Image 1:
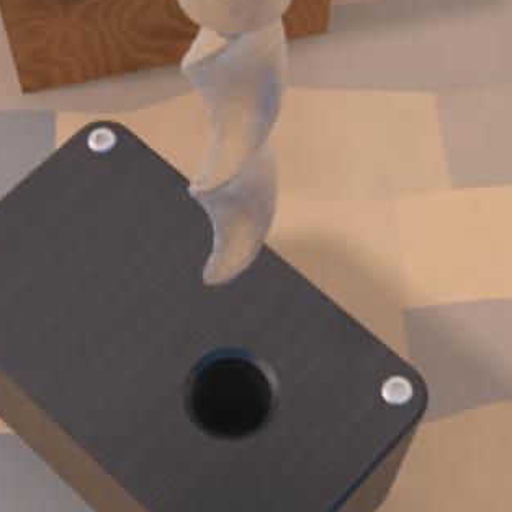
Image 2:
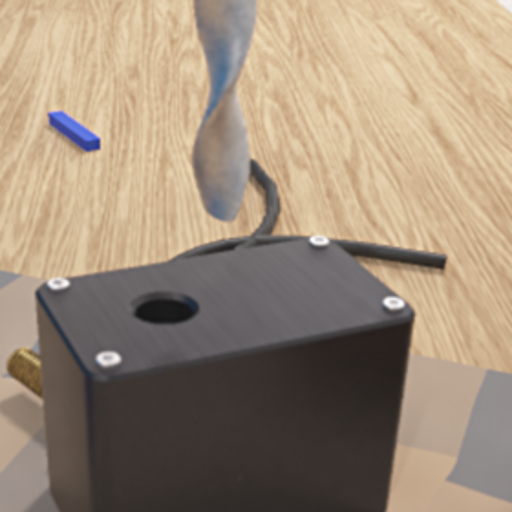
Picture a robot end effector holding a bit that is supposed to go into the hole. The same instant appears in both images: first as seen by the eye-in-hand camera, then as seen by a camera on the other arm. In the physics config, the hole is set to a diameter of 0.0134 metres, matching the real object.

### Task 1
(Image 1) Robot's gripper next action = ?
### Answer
Shift the bit 12.7 mm to the near side. Then push it straight in.
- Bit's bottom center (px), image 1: (232, 257)
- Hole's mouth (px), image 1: (231, 393)
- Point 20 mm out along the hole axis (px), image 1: (231, 351)
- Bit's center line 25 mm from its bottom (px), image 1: (233, 179)
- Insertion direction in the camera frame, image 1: [0.01, 0.45, 0.89]
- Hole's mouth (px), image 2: (164, 307)
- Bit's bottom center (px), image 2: (219, 211)
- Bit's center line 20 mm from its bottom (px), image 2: (221, 117)
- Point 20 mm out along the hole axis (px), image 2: (164, 225)
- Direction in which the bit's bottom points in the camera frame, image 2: [-0.04, 0.84, 0.54]
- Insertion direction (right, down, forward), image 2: [-0.04, 0.84, 0.54]
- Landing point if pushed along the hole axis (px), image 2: (215, 320)
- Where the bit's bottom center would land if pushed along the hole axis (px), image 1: (232, 320)

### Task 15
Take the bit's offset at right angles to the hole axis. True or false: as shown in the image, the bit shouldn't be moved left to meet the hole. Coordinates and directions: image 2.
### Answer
False

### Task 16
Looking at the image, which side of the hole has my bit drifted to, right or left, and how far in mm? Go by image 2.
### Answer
Right, 11.5 mm
